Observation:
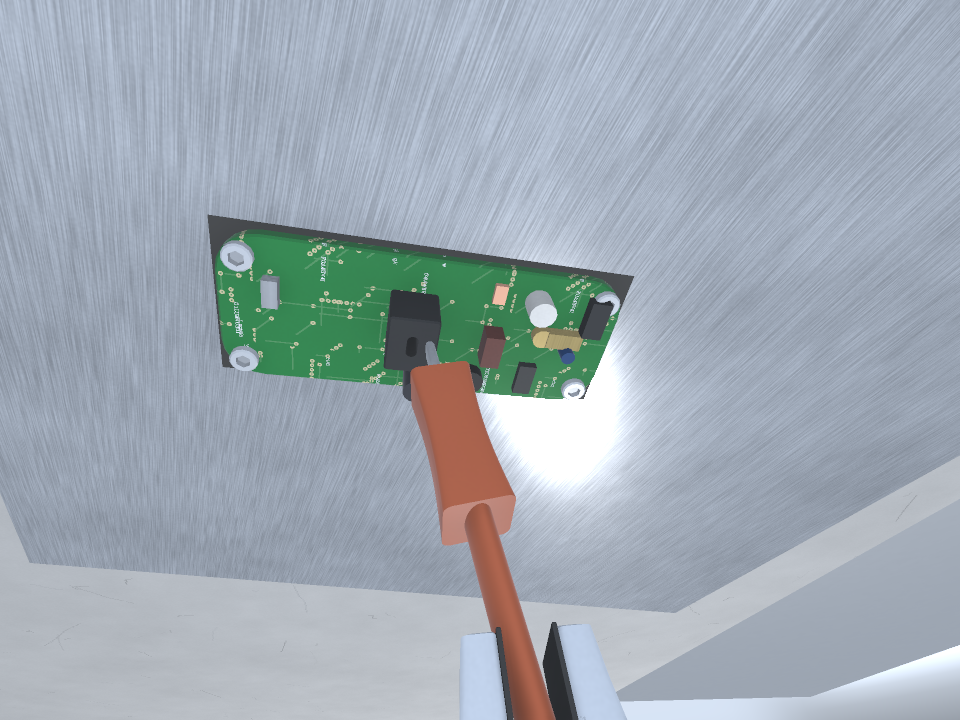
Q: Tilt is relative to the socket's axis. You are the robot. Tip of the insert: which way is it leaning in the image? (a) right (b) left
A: b

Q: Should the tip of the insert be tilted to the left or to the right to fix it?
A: The tip should be tilted to the right.

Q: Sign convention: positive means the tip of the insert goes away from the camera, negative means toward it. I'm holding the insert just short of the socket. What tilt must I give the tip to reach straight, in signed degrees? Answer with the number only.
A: 7

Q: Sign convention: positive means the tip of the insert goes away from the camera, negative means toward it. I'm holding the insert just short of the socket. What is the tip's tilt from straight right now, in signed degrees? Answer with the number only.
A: -7

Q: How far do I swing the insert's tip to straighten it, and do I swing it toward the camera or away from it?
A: 7°, away from the camera

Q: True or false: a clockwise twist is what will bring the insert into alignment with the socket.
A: True

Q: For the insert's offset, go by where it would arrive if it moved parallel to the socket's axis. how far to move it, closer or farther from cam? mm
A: farther, 2.2 mm

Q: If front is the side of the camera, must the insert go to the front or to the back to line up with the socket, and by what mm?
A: To the back, 2.2 mm.

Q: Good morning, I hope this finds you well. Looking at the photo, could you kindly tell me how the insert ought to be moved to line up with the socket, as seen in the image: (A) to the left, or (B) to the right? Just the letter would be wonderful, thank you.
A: A

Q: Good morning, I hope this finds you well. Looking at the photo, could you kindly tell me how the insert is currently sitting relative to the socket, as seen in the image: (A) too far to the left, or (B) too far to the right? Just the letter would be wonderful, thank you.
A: B

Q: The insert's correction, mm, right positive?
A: -4.0 mm
